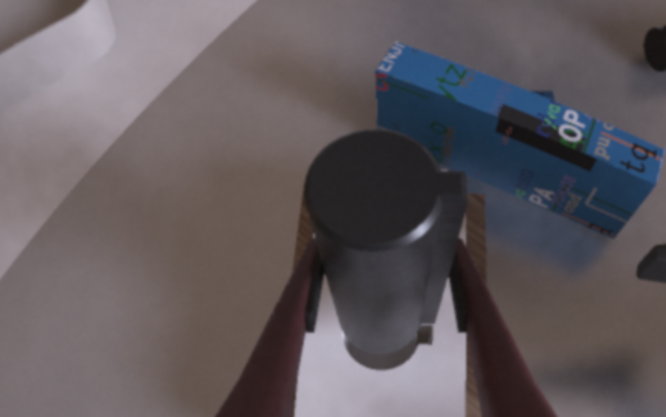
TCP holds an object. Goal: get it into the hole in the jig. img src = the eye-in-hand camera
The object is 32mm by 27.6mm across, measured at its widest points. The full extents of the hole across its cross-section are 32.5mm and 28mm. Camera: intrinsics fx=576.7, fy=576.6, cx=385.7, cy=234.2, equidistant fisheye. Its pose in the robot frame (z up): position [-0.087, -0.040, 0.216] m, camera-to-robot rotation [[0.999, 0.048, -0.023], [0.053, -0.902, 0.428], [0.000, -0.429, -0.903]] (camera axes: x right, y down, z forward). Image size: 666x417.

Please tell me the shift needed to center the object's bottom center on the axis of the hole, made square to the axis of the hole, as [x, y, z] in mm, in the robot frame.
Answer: [0.5, -1.8, 0.0]
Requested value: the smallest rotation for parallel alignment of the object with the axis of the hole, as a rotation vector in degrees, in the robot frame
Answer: [-1, 0, 0]
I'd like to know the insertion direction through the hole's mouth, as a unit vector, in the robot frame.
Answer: [0.00, 0.00, -1.00]
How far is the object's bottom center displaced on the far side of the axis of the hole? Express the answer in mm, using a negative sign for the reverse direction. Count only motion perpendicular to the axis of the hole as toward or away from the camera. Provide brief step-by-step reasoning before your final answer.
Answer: Bottom at (379, 314), hole at (381, 332)
Gap along the axis ≈ 15.5 mm
Pushed straight in, it lands at (380, 327)
Its miss has a component of 4.8 px away from the camera
Scale that way ≈ 2.67 px/mm
Offset = 4.8 / 2.67 = 1.8 mm
=> 1.8
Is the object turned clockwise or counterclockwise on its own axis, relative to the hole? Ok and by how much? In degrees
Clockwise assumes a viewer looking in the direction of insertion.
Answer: counterclockwise, 3°
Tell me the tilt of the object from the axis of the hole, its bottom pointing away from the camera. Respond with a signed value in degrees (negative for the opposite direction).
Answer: 1
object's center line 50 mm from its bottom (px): (377, 258)
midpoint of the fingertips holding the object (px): (386, 244)
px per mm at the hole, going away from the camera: 2.7
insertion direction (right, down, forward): [0.00, 0.43, 0.90]
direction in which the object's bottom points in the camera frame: [0.00, 0.42, 0.91]
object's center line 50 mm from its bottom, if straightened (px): (377, 255)
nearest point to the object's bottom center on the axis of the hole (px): (381, 319)
